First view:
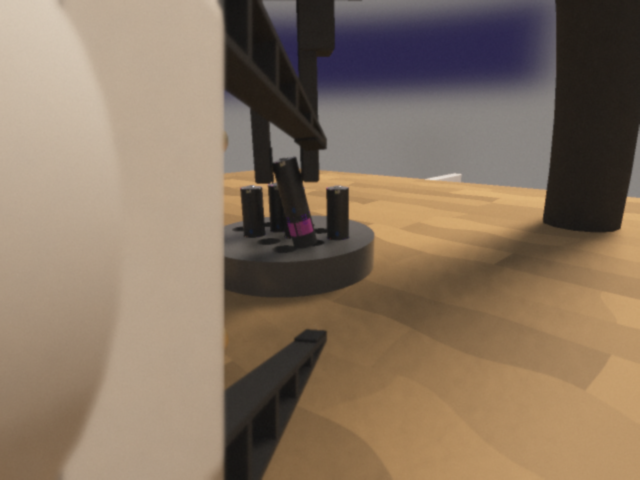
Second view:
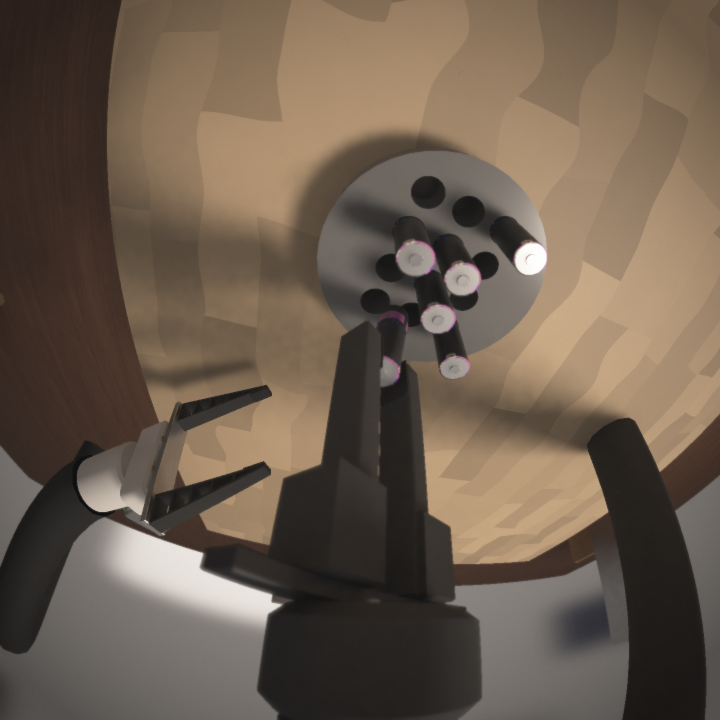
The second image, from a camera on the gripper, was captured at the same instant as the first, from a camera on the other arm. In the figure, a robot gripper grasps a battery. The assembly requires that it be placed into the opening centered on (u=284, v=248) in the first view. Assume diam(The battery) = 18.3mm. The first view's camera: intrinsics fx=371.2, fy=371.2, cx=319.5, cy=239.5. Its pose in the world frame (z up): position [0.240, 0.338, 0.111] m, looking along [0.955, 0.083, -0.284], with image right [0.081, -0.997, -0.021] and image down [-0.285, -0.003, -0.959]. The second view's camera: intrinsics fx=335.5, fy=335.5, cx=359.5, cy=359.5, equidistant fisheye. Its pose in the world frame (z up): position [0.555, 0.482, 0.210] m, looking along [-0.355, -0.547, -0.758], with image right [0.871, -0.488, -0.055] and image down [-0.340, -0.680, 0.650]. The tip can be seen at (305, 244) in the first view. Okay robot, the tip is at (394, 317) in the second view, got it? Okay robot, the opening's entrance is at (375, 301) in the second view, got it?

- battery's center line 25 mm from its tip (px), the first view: (297, 213)
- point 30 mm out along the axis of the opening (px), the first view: (282, 209)
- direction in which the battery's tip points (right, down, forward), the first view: [0.23, 0.92, 0.31]
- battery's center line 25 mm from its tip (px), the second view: (390, 335)
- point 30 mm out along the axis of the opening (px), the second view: (374, 328)
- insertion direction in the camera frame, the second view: [0.06, -0.65, 0.76]
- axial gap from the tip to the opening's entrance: 2 mm
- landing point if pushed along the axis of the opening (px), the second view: (394, 316)
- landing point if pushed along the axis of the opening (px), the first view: (305, 246)
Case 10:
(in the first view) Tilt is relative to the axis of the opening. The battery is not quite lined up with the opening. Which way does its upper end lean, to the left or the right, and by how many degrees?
To the left, 12°
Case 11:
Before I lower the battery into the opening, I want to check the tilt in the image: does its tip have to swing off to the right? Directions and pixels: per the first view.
No
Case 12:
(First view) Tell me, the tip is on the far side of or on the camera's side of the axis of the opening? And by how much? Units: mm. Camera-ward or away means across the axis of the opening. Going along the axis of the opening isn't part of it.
4 mm to the far side
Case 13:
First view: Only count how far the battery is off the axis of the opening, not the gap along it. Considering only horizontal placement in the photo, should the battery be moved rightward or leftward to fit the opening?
It should be moved leftward.
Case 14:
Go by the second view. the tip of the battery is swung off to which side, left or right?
right
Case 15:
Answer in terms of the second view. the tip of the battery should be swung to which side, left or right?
left
